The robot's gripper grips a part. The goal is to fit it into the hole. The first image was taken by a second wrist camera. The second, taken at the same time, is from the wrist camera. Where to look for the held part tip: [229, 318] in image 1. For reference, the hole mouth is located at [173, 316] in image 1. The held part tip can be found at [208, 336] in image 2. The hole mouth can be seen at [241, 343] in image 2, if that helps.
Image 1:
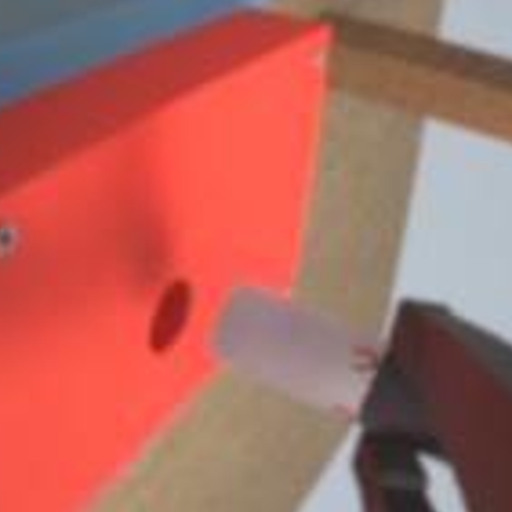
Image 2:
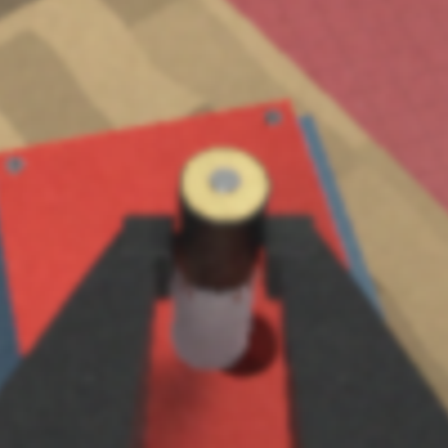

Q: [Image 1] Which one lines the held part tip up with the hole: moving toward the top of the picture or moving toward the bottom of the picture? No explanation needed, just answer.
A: Down

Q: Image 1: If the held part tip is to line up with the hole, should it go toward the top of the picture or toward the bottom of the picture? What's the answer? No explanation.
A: Down

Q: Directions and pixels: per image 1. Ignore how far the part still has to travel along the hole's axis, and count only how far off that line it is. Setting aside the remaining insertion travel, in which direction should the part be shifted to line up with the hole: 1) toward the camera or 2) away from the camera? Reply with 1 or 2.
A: 2

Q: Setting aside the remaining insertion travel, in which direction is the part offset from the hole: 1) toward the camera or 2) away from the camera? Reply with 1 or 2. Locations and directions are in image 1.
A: 1

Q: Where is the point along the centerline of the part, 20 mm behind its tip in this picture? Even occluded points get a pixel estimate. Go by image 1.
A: [332, 365]

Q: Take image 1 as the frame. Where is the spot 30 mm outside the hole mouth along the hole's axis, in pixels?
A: [317, 376]

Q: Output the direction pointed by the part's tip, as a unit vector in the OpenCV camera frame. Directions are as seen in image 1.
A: [-0.83, -0.38, 0.40]

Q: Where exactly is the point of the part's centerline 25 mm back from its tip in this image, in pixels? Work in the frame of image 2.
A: [215, 268]

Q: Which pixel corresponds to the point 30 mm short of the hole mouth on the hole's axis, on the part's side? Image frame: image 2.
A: [246, 265]

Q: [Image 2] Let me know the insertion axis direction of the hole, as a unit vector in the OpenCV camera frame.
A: [-0.01, 0.56, 0.83]

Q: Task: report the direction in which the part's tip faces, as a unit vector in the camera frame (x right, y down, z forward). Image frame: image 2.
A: [-0.06, 0.55, 0.83]

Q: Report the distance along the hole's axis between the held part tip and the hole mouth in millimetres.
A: 13.6 mm

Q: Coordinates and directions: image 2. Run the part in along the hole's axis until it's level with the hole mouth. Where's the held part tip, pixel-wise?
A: [208, 369]

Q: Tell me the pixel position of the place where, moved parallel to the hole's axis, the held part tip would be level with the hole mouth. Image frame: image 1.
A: [163, 291]

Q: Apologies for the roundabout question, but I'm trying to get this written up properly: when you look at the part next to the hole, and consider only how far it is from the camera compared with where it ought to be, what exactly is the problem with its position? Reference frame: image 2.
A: It's too close to the camera
